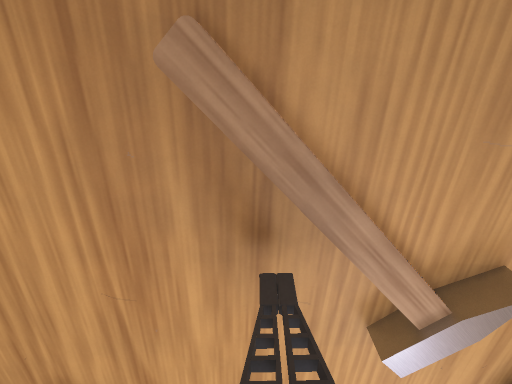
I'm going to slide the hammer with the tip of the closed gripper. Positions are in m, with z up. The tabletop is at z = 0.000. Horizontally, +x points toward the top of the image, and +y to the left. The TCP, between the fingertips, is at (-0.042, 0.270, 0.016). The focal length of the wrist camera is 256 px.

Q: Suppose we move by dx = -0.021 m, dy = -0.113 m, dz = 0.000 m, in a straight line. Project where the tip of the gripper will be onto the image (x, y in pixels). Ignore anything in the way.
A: (464, 304)

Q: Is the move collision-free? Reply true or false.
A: false

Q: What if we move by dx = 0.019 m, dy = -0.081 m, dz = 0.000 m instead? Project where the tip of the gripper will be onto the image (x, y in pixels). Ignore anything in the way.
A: (429, 249)
